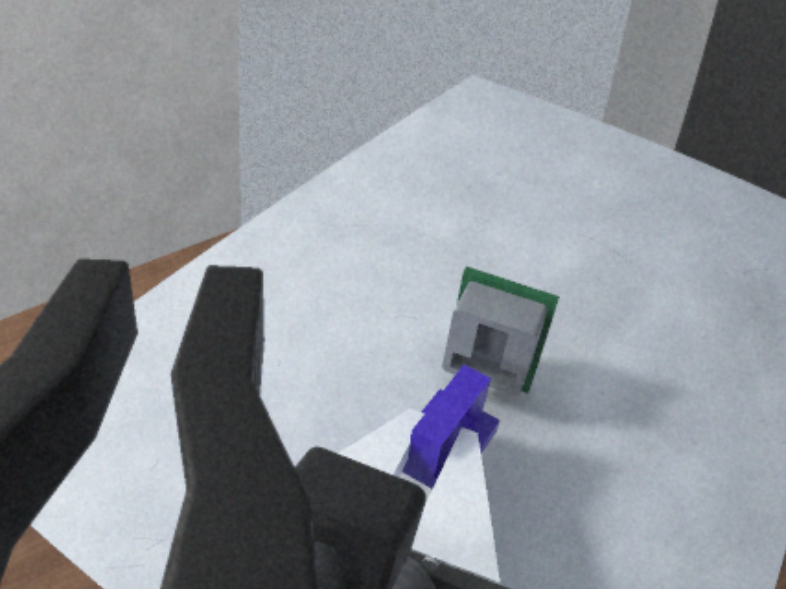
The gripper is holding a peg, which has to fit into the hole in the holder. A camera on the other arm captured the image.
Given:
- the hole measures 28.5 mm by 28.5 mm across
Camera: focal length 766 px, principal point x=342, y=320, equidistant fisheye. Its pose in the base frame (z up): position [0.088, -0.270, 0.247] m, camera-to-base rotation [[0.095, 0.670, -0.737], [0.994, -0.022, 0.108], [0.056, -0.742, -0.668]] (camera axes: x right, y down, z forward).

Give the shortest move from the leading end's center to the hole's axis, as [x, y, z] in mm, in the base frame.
[-0.5, -0.9, -0.1]
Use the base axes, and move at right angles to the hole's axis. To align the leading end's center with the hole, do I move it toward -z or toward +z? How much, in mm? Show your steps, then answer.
Move to the right ≈ -1.0 mm, along [0.50, 0.86, -0.12]
Move further from the camera ≈ 0.2 mm, along [-0.06, -0.11, -0.99]
z: -1.0 × -0.12 + 0.2 × -0.99 = -0.1 mm
Answer: 0.1 mm -z
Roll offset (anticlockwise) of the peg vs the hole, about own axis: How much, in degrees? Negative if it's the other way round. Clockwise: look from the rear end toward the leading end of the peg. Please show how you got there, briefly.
Across its leading end, its midline runs from x=441, y=378 to x=503, y=410
Matched to the hole, that would run from x=441, y=378 to x=503, y=410
So it's rolled about 0°
Answer: 0
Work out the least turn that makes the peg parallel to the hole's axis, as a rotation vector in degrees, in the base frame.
[-2, -3, 10]
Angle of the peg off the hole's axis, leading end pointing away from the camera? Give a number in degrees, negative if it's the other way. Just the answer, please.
-5
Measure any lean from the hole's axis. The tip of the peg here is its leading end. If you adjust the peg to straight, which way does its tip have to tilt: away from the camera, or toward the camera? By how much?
Away from the camera, 5 degrees
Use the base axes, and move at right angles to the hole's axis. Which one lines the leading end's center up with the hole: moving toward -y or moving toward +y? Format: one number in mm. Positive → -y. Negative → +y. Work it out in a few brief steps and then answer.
Move to the right ≈ -1.0 mm, along [0.50, 0.86, -0.12]
Move further from the camera ≈ 0.2 mm, along [-0.06, -0.11, -0.99]
y: -1.0 × 0.86 + 0.2 × -0.11 = -0.9 mm
Answer: +0.9
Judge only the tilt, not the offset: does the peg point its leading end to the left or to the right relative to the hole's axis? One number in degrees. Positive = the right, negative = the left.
+10
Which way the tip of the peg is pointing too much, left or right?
It points too much to the right.
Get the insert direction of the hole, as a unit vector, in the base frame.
[-0.87, 0.50, 0.00]
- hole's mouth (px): x=487, y=353
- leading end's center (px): x=472, y=394
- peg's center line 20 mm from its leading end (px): x=446, y=428
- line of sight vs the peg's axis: 52°
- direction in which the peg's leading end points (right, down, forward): [0.57, -0.57, 0.59]
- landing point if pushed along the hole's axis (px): x=489, y=354
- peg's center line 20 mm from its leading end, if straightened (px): x=455, y=430
